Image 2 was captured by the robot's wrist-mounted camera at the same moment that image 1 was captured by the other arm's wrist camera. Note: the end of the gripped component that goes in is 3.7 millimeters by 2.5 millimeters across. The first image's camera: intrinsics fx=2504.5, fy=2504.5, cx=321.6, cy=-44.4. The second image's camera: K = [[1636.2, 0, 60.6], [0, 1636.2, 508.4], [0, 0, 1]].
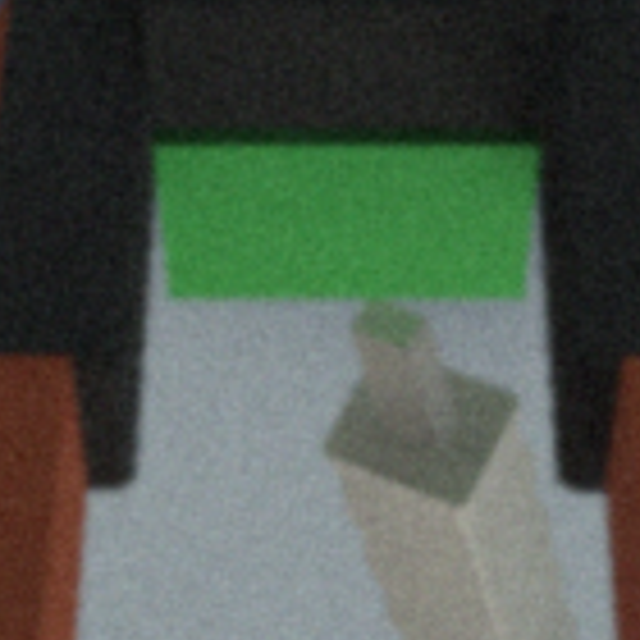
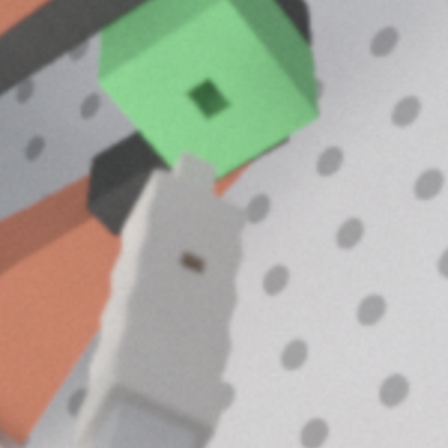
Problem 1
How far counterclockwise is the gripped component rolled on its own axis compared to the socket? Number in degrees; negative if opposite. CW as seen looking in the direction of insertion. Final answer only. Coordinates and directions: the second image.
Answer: 28

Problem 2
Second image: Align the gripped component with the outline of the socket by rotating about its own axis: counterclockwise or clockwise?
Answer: clockwise
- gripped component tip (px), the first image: [388, 322]
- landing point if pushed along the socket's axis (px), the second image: [194, 85]

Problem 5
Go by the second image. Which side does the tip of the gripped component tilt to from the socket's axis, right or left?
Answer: right

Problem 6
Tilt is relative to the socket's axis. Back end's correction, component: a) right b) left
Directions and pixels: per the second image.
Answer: a

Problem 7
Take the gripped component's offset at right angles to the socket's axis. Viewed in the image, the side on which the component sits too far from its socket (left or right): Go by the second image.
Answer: Left

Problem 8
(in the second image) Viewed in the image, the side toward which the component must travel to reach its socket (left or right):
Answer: Right
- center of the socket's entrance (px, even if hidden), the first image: [346, 165]
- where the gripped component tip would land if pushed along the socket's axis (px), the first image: [391, 169]
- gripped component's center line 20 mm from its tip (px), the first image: [441, 489]
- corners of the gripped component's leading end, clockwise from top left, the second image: [183, 149], [217, 165], [206, 185], [172, 169]

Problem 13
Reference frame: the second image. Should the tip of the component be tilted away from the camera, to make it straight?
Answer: No

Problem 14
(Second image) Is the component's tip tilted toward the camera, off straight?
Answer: No.
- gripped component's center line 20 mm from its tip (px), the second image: [176, 268]
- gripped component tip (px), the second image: [195, 167]
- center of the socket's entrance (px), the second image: [209, 99]
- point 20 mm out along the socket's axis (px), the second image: [211, 215]

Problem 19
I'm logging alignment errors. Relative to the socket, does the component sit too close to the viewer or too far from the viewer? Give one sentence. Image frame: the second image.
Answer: It sits too close to the viewer.

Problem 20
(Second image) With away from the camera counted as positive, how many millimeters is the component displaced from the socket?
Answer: -2 mm
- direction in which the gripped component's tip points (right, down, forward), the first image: [-0.19, -0.63, -0.75]

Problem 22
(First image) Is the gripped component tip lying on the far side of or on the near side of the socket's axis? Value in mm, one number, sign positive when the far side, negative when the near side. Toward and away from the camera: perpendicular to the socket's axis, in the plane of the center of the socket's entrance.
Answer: 0
